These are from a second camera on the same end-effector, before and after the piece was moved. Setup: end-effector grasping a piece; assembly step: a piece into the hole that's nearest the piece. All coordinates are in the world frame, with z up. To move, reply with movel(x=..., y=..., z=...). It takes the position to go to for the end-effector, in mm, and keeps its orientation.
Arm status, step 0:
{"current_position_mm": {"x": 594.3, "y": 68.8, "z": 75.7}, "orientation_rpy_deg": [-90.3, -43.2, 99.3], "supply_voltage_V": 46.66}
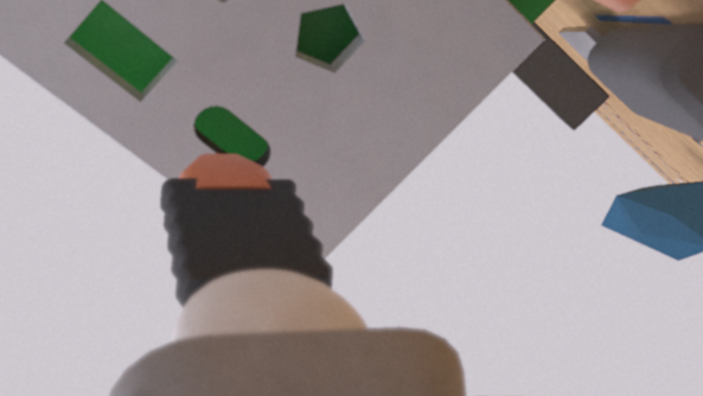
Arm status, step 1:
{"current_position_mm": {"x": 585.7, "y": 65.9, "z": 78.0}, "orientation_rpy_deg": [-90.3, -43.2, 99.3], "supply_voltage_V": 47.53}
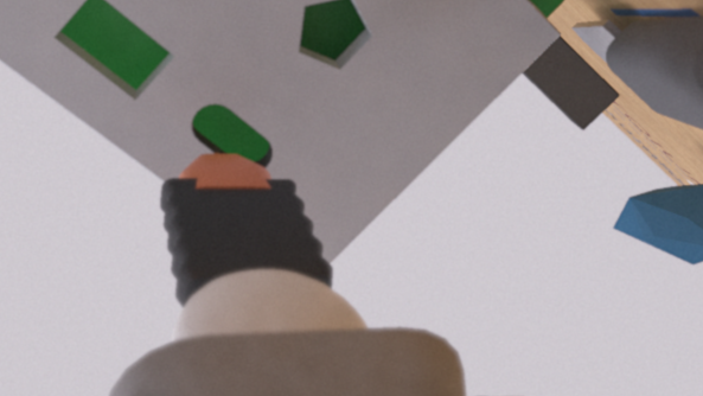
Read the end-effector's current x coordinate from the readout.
585.7 mm

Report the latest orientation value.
[-90.3, -43.2, 99.3]
